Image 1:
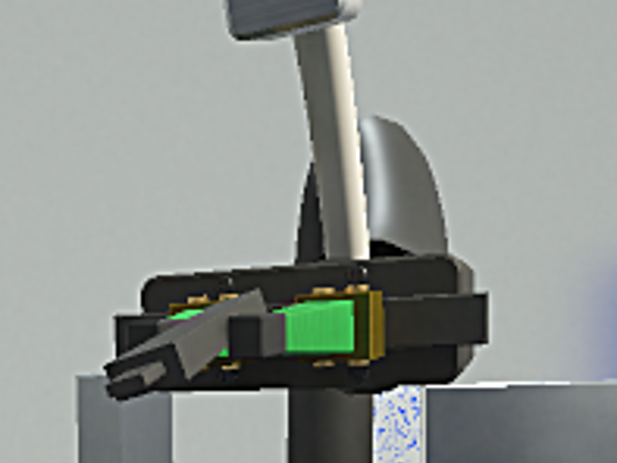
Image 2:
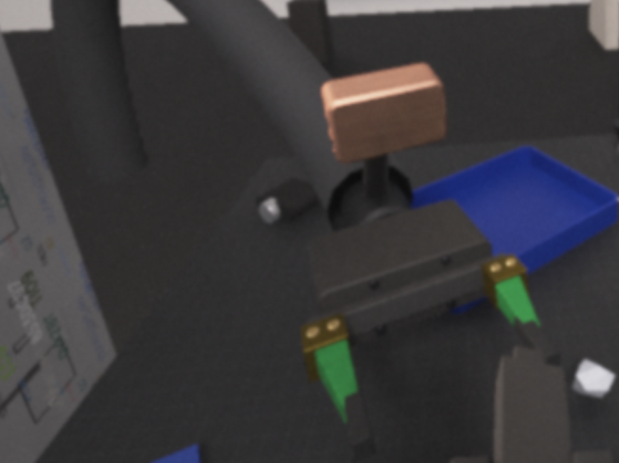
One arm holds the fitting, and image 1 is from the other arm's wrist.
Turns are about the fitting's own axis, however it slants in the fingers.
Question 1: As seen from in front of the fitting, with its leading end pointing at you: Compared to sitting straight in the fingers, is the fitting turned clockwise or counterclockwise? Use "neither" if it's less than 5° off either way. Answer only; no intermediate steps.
counterclockwise

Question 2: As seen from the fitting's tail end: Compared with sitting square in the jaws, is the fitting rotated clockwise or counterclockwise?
clockwise

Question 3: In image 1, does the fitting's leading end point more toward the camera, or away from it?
toward
